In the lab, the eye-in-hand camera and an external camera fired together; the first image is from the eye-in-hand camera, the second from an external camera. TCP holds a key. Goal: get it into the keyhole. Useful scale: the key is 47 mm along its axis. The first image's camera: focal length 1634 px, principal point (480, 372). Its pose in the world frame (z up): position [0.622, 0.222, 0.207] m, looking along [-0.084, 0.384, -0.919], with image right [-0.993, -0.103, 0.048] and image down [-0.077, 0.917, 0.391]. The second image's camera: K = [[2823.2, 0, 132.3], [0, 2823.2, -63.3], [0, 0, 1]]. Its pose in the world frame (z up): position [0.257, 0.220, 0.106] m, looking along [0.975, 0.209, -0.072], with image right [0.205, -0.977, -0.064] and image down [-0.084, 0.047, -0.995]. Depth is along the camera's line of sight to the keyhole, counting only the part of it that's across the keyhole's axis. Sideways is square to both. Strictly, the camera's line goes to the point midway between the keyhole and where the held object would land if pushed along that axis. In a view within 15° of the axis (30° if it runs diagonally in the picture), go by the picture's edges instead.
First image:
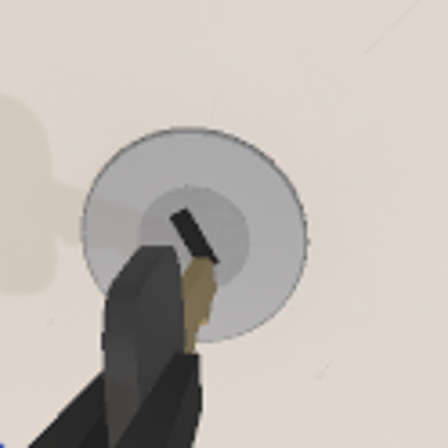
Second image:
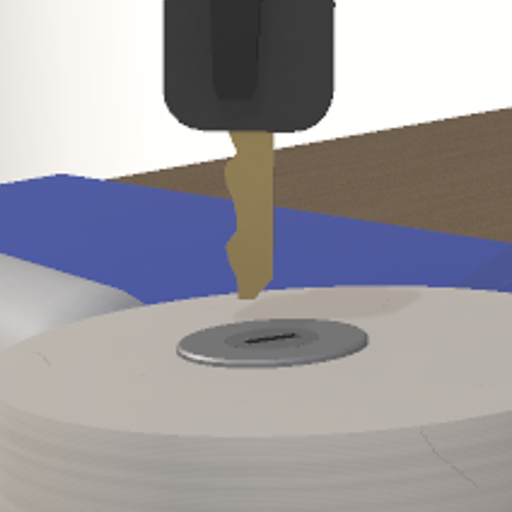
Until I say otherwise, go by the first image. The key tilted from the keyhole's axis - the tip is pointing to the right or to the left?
Right
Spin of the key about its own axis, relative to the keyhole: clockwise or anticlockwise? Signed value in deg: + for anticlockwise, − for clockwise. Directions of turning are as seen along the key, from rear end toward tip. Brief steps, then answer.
Across its tip, its midline runs from (198, 281) to (215, 281)
Matched to the keyhole, that would run from (199, 285) to (214, 278)
So it's rolled about 26° clockwise
Final answer: -26
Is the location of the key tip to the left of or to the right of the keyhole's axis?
Right
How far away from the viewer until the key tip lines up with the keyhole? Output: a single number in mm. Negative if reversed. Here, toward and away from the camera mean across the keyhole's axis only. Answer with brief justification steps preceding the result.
The first image: tip at (207, 281), keyhole at (194, 239)
The second image: tip at (246, 298), keyhole at (272, 338)
Let g be the gap along the axis, d the offset away from the first image's camera, and s the offset to the right in the first image
s ≈ 2.9 mm
In the first image it looks 4.1 mm out along the axis: 0.34 g + 0.94 d - 0.02 s = 4.1
In the second image it looks 5.8 mm out along the axis: 0.98 g + 0.09 d - 0.19 s = 5.8
Solving: g = 6.3 mm, d = 2.2 mm
Final answer: -2.2
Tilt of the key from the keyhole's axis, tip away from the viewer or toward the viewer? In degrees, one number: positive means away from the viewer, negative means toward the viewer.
3
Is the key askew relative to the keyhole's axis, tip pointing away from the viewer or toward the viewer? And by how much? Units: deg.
Away, 3 degrees
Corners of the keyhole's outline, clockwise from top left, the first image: (168, 216), (187, 207), (220, 263), (201, 272)
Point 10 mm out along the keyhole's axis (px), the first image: (184, 267)
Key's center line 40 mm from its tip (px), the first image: (139, 400)
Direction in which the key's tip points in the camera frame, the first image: [0.00, -0.33, 0.94]
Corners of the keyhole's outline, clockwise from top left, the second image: (242, 340), (294, 333), (301, 336), (249, 344)
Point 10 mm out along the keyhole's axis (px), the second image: (267, 268)
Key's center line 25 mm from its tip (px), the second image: (248, 118)
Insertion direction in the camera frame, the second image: [0.06, 1.00, 0.07]
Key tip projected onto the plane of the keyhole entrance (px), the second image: (249, 342)
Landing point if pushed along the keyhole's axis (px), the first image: (212, 263)
